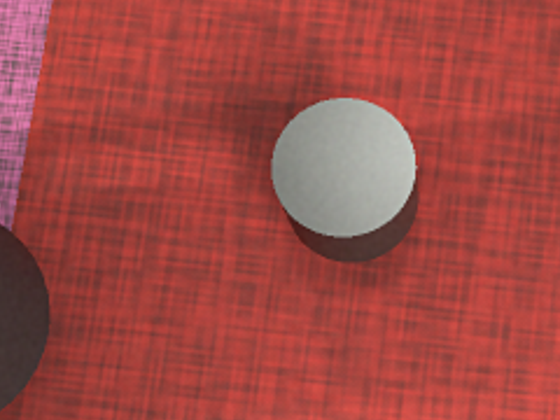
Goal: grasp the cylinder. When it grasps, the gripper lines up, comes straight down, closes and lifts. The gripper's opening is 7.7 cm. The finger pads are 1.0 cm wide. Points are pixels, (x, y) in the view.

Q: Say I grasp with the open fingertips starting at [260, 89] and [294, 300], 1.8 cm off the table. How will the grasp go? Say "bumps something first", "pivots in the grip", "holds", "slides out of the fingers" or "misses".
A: slides out of the fingers
